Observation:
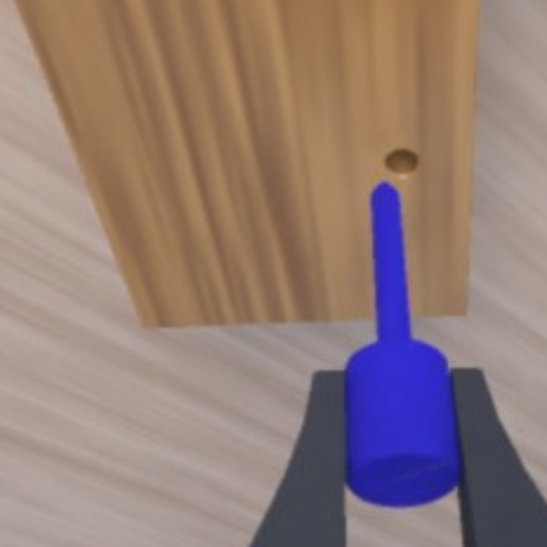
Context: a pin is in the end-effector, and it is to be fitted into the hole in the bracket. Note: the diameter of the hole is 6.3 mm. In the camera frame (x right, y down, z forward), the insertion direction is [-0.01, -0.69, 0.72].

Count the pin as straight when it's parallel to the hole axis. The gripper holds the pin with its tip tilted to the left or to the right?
The tip is tilted to the left.
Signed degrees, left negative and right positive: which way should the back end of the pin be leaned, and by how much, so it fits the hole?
-1.6°
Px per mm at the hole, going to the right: 5.1
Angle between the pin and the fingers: 0.0°
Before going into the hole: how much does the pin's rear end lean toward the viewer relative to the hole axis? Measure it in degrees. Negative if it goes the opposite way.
-1.9
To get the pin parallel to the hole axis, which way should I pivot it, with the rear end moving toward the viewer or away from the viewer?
Toward
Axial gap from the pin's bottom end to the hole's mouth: 5 mm
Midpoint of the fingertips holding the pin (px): [396, 379]
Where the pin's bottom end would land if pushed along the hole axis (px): [383, 167]
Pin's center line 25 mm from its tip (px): [390, 281]
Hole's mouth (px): [401, 163]
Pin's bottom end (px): [384, 184]
